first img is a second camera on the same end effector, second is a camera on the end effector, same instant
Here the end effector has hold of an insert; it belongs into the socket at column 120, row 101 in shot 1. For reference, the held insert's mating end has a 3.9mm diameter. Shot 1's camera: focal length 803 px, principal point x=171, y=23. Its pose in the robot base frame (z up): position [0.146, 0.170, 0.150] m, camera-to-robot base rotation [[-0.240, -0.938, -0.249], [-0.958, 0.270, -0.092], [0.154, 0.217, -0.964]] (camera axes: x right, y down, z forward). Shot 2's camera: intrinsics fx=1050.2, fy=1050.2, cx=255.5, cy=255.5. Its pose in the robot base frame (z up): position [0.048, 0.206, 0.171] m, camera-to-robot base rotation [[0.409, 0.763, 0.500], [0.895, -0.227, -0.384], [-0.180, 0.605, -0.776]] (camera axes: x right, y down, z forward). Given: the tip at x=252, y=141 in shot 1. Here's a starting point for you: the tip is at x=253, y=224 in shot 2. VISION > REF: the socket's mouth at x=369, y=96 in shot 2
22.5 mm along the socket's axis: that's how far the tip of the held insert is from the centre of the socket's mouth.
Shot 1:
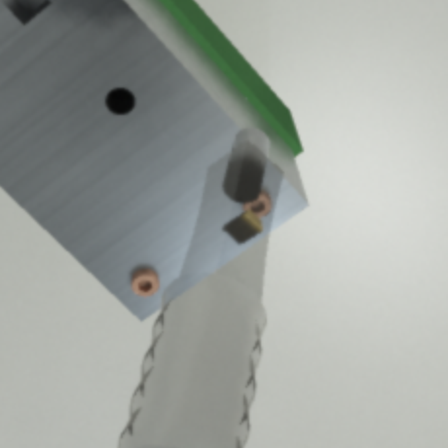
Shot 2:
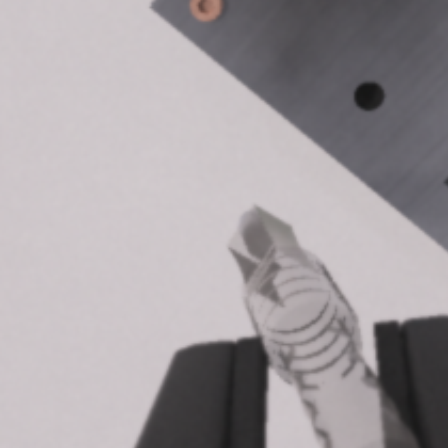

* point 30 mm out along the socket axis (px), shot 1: x=105, y=225
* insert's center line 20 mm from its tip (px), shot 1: x=221, y=277
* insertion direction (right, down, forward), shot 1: [-0.01, -0.34, 0.94]
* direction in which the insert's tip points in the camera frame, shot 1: [0.22, -0.48, 0.85]
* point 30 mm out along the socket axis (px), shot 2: x=378, y=192
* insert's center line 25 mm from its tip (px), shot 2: x=288, y=292
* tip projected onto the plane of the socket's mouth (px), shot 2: x=262, y=150
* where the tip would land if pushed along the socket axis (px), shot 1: x=235, y=62
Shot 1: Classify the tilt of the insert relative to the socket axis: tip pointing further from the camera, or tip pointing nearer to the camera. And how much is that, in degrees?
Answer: 9° nearer
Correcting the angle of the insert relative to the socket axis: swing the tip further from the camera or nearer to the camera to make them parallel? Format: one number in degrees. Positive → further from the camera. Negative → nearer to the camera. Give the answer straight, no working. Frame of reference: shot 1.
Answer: 9
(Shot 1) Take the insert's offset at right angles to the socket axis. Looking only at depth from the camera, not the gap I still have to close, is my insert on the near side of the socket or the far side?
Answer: It's on the near side.
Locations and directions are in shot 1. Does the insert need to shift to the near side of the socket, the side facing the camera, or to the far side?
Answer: far
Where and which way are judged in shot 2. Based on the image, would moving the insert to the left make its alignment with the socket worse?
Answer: Yes
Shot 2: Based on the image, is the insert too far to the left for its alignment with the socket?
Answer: Yes
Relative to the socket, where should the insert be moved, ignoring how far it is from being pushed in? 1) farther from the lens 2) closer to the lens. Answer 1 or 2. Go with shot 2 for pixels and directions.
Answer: 2
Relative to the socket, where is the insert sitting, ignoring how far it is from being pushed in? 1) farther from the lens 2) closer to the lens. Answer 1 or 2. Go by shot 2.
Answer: 1
